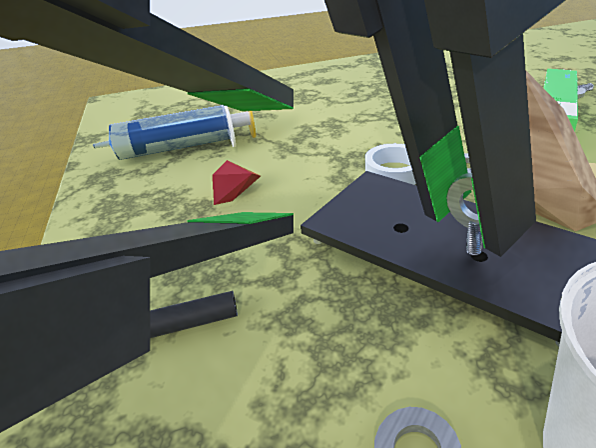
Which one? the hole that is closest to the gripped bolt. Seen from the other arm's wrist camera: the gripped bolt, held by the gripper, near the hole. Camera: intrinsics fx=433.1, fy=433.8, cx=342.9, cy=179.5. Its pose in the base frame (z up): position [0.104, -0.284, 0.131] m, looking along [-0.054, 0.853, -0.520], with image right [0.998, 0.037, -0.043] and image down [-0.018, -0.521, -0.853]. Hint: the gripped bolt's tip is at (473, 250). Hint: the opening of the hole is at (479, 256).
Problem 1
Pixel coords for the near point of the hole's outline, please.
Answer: (478, 261)
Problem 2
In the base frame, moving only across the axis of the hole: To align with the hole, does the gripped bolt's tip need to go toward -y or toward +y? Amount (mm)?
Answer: 1 mm -y
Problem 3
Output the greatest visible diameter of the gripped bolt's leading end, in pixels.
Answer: 15
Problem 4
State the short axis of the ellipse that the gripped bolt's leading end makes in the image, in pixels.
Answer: 9
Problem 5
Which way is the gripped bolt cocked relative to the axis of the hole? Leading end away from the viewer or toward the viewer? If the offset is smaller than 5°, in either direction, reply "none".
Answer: none
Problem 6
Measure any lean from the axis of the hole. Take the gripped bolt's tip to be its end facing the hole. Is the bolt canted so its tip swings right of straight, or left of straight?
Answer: Right
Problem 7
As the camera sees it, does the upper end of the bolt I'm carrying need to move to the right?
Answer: Yes
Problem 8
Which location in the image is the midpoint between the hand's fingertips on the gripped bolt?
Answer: (477, 218)
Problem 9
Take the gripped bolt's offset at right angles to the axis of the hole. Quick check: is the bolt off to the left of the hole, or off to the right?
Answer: It's off to the left.
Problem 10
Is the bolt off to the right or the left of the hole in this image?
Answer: The left
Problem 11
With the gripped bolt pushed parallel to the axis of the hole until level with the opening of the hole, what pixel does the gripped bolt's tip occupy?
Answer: (473, 254)
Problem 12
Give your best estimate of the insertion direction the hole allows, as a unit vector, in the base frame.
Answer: [0.00, 0.00, -1.00]
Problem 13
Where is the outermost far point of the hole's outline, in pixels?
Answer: (480, 250)
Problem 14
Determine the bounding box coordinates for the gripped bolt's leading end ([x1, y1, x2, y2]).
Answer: [466, 246, 481, 255]
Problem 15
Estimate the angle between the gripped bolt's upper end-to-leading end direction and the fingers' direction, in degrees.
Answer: 16
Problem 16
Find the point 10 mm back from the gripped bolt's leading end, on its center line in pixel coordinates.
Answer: (475, 230)
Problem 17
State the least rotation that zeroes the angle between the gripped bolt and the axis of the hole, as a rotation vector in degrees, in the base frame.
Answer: [2, 2, 0]
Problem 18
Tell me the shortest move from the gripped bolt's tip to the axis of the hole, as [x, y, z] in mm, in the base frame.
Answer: [2.3, -1.0, 0.0]
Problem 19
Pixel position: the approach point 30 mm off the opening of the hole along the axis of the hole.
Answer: (489, 194)
